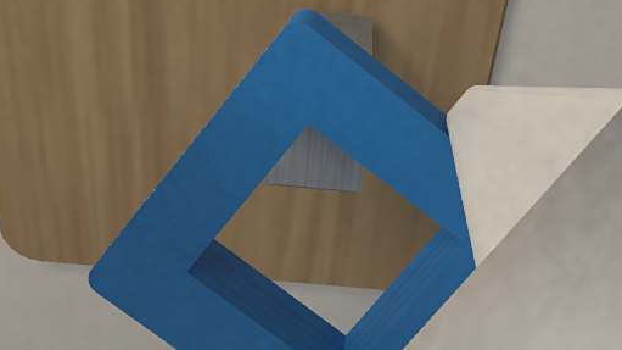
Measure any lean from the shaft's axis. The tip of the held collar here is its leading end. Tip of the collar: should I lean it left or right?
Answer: Left.

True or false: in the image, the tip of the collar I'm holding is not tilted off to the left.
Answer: True

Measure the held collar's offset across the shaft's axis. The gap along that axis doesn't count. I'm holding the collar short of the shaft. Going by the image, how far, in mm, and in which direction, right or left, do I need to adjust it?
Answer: 3.4 mm, left

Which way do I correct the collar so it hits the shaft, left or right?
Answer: left

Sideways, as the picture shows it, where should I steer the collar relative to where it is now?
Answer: Further left

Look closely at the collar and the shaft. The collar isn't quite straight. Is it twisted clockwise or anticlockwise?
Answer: clockwise

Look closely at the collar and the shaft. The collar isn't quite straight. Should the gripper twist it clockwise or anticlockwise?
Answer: anticlockwise

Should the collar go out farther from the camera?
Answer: Yes

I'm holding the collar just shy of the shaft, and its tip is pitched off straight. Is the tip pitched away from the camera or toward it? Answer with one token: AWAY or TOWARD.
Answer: AWAY

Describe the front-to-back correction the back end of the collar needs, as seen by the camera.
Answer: Leaning away from the camera

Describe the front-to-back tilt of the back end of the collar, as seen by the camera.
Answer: Leaning toward the camera
